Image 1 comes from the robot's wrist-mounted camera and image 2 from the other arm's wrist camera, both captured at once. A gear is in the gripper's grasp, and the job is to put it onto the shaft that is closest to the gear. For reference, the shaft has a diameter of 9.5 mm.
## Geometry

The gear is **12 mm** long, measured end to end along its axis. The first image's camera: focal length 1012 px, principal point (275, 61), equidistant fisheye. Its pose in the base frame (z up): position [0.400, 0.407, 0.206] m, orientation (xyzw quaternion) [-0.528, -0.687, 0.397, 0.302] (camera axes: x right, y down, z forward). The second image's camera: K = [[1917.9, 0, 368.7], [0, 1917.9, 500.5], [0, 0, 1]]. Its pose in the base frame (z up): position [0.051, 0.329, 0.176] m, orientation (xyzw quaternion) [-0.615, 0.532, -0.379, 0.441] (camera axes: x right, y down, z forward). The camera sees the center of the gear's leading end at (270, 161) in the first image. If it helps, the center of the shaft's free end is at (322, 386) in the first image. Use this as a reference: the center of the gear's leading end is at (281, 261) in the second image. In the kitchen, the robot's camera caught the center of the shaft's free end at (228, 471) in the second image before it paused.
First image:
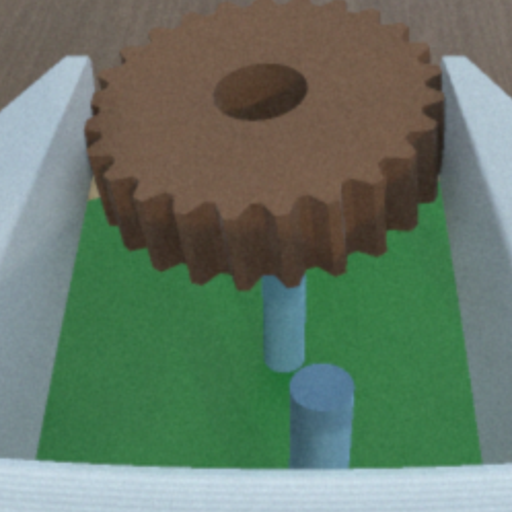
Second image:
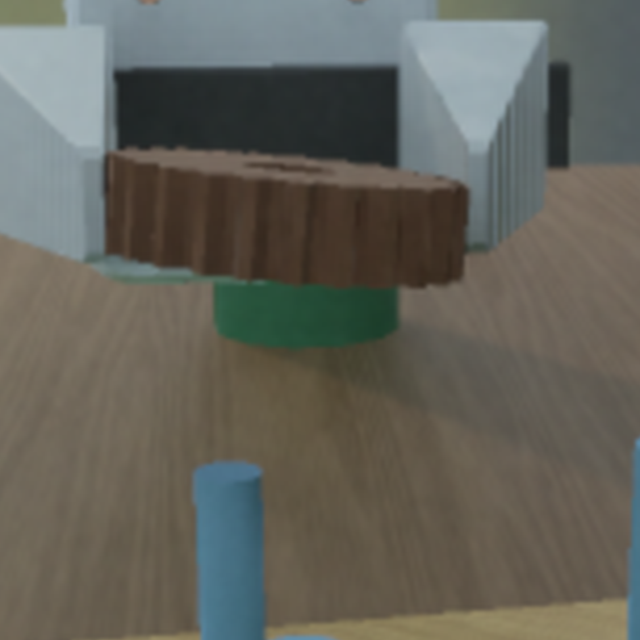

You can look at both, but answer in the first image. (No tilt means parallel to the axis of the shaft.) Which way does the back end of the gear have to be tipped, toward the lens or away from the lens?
Away from the lens
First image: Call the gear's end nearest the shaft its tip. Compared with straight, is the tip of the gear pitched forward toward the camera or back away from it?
The tip is pitched back away from the camera.
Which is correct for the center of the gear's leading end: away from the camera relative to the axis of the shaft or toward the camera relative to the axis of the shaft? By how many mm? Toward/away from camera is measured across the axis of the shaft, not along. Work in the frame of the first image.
12 mm away
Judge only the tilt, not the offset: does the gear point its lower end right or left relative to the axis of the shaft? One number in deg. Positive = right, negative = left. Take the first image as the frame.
+6
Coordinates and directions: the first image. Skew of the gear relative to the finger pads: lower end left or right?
right
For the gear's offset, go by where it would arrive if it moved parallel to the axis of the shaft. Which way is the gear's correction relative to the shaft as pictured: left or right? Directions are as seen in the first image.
Right
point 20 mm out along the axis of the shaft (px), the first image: (325, 288)
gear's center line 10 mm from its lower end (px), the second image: (288, 183)
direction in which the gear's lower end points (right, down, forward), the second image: [-0.09, 0.97, 0.23]
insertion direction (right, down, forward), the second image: [0.00, 0.95, 0.32]
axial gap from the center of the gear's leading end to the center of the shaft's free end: 32 mm
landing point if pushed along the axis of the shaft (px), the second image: (286, 497)
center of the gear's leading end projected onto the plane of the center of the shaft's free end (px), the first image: (272, 329)
